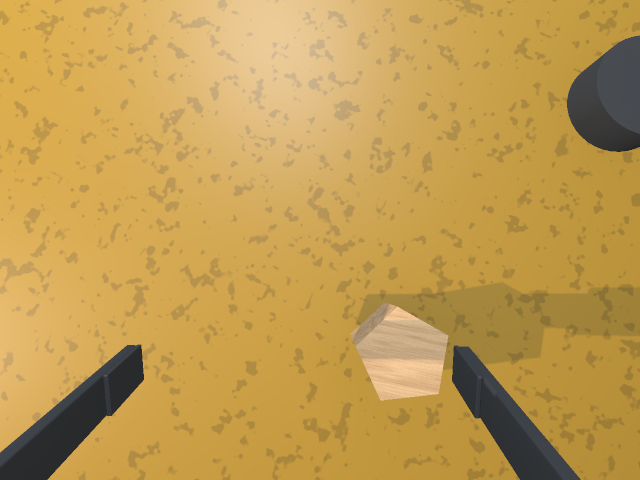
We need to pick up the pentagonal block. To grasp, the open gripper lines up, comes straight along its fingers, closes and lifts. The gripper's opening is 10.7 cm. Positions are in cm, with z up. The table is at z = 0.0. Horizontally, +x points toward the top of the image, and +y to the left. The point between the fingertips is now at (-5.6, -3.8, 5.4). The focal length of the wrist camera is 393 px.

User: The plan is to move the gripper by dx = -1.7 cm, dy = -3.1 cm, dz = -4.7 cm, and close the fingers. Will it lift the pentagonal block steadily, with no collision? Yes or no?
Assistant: Yes

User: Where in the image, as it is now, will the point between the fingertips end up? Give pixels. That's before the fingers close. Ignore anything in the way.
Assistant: (371, 379)

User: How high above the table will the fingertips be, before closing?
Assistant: 0.8 cm
